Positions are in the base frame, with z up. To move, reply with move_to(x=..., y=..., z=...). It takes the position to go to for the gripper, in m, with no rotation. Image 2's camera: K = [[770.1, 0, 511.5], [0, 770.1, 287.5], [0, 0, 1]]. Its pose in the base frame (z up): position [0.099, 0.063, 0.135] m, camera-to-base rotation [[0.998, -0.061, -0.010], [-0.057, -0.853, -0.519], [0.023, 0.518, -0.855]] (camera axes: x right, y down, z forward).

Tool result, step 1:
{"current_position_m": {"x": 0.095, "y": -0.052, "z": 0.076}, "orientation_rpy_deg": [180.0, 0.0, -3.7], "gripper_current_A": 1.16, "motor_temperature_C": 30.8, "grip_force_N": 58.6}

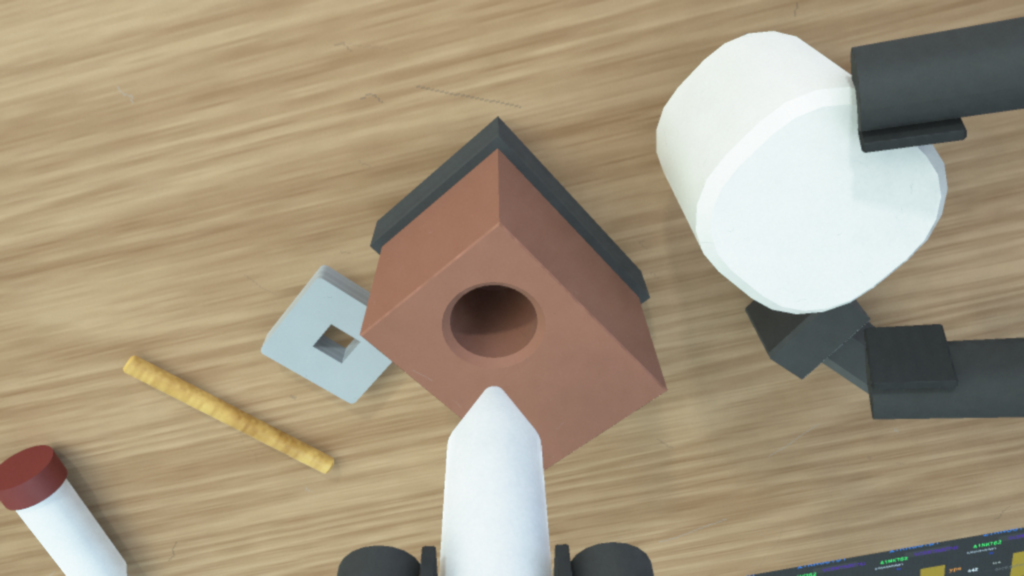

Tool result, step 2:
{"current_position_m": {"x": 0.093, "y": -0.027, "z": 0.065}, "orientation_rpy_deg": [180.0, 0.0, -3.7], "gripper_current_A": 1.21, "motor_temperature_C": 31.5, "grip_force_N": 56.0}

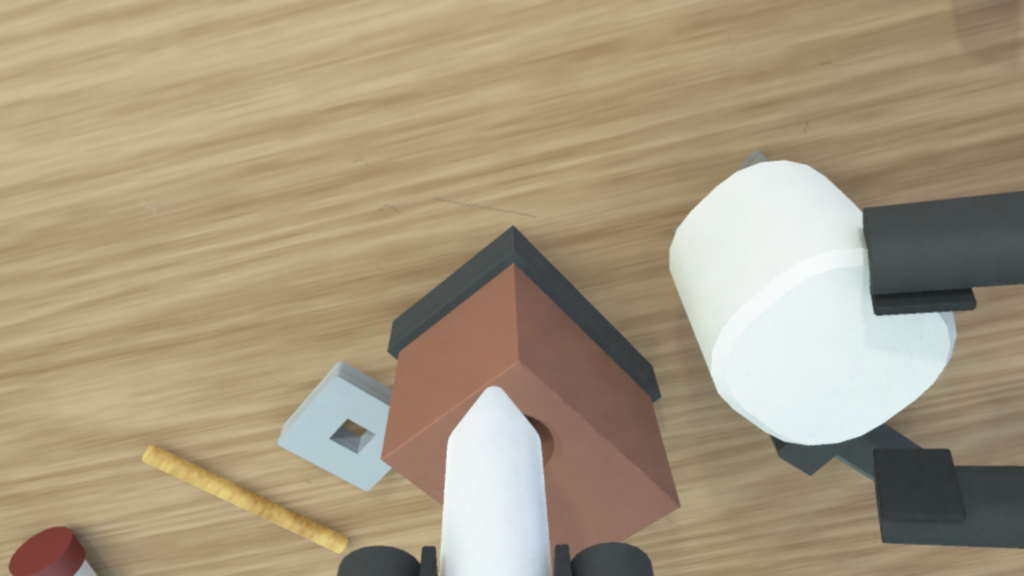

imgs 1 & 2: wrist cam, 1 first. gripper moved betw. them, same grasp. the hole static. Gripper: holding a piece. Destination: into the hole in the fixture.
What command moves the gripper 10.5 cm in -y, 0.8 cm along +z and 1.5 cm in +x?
move_to(x=0.108, y=-0.132, z=0.073)

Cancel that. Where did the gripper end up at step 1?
{"x": 0.095, "y": -0.052, "z": 0.076}

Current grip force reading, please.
56.0 N
